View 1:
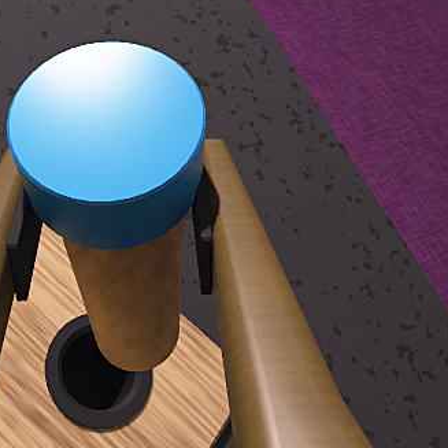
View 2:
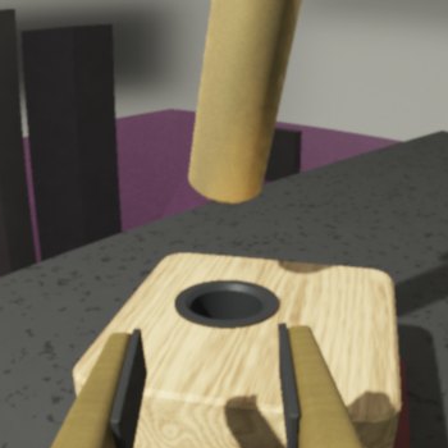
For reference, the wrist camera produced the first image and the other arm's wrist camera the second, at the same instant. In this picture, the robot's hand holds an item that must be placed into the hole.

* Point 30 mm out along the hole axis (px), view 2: [226, 227]
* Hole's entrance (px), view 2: [226, 300]
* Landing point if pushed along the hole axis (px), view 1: [99, 365]
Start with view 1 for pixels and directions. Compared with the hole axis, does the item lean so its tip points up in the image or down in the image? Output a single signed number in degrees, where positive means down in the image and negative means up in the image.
0
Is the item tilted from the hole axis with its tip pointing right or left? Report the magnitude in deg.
Right, 20°
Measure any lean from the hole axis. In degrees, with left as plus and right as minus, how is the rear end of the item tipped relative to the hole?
+20°
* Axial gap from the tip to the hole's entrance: 46 mm
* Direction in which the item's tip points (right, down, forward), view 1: [0.04, 0.57, 0.82]
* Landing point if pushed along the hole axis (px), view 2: [224, 301]
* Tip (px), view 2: [224, 184]
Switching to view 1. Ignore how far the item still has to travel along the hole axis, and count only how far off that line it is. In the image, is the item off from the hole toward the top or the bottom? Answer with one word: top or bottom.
top
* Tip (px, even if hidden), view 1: [137, 329]
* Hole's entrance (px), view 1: [100, 367]
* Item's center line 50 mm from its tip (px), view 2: [246, 55]
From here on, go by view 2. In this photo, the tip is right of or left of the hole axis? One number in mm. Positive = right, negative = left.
-1
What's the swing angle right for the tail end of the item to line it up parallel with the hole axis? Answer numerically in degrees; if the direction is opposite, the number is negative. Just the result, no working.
-8
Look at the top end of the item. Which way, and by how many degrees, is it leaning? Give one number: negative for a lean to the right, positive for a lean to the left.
-8°
